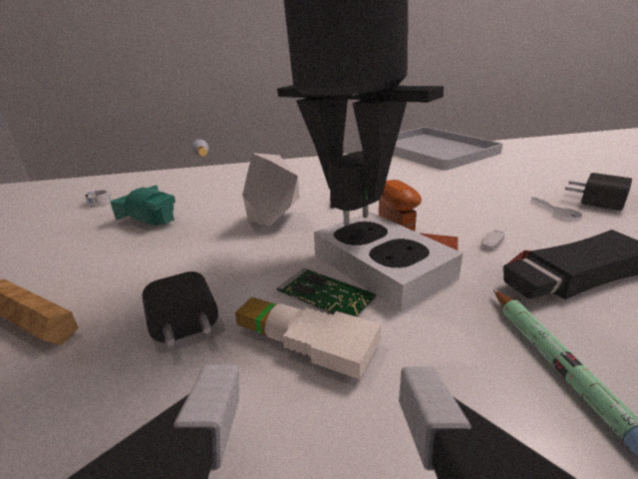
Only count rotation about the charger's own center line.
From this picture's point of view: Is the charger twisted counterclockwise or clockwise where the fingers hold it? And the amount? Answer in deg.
Clockwise, 8 deg
